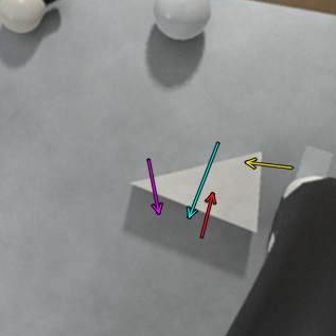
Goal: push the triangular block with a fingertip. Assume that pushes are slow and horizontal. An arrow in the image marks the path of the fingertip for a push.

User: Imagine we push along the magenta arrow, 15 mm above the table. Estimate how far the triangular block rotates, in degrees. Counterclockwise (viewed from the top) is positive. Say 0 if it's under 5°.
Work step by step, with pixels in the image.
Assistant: The push goes from [148, 159] to [158, 212].
In the image, it goes mostly down.
The center of mass is at [215, 189].
The push's line passes left of the center of mass.
Pushing down, left of the center of mass, turns it counterclockwise.
Answer: 34
